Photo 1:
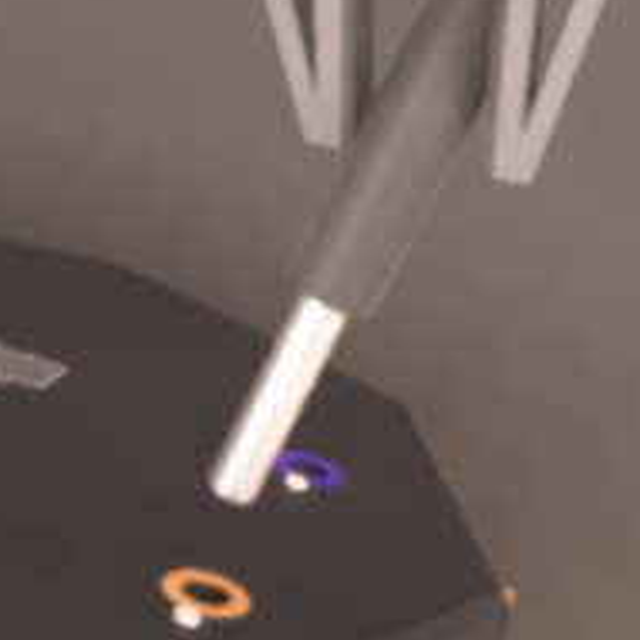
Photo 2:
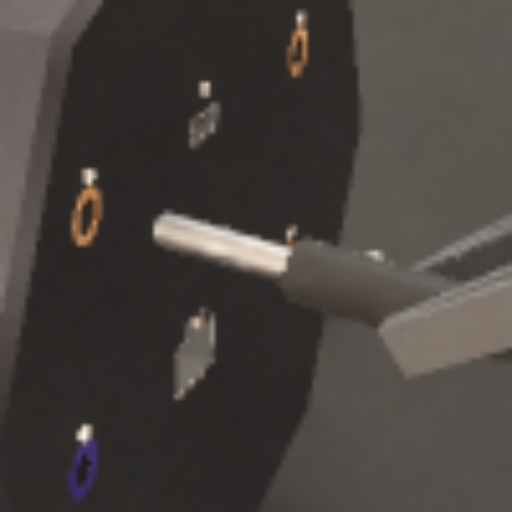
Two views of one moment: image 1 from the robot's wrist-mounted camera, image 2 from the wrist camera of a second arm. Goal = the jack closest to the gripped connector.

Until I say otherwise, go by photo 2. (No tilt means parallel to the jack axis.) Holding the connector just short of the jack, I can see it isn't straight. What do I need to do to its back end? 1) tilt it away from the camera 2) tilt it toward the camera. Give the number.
1

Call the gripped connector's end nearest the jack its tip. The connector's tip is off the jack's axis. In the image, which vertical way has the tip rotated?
Up

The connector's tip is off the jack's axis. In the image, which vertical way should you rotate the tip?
Down

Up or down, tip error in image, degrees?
Up 5°
